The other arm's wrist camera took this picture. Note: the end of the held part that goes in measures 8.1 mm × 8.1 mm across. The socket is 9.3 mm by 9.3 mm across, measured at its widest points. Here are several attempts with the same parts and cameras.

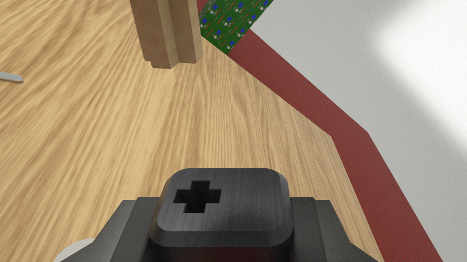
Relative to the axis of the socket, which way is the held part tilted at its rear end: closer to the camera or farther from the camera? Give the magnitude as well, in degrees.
0.9° farther
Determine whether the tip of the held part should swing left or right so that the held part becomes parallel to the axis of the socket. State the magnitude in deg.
1.2° left
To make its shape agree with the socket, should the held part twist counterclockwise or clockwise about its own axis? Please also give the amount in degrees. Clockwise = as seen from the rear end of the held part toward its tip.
11.9° counterclockwise
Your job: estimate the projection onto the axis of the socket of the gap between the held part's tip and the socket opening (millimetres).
29.3

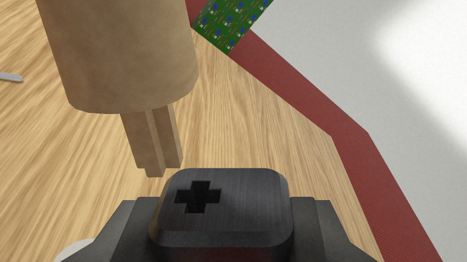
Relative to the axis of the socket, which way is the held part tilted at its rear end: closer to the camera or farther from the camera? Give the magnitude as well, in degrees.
0.5° farther
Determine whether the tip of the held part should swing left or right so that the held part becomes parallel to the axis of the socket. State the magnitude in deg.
0.8° left
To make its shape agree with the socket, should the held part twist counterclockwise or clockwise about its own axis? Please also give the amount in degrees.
0.0°
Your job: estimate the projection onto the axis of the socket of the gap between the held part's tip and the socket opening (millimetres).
8.6

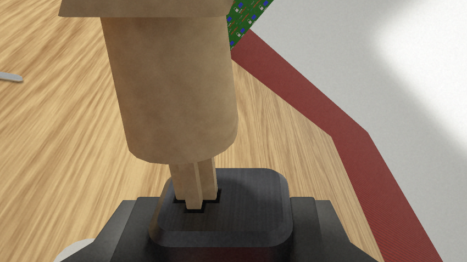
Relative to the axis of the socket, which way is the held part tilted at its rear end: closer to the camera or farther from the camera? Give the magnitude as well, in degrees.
0.0°
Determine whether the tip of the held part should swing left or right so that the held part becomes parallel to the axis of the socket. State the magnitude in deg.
0.0°
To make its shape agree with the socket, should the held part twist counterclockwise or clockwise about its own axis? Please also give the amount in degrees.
0.0°
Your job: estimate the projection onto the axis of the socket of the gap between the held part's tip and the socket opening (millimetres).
0.2

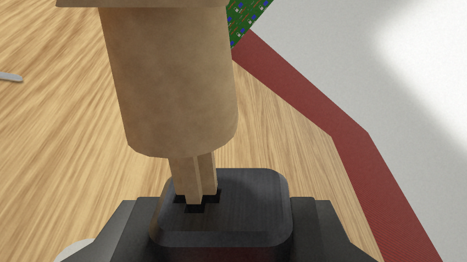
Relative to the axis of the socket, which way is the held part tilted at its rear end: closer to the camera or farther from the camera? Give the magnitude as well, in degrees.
0.4° closer
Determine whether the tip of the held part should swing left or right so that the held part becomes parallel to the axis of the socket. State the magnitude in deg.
0.1° left
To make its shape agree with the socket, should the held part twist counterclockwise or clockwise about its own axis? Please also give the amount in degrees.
0.0°
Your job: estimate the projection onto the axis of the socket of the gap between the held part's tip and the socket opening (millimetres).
1.2

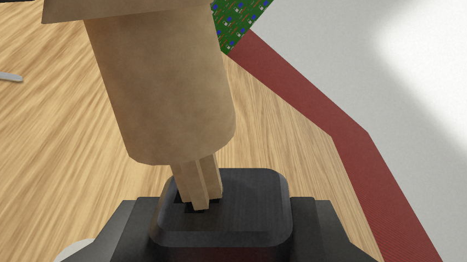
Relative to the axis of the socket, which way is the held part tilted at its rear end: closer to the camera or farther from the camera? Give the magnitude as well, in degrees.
1.5° farther
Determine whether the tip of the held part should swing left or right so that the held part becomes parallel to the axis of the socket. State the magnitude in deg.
5.3° left
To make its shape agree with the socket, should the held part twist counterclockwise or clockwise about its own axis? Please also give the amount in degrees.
4.1° clockwise
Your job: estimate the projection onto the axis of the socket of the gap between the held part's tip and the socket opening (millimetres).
0.5
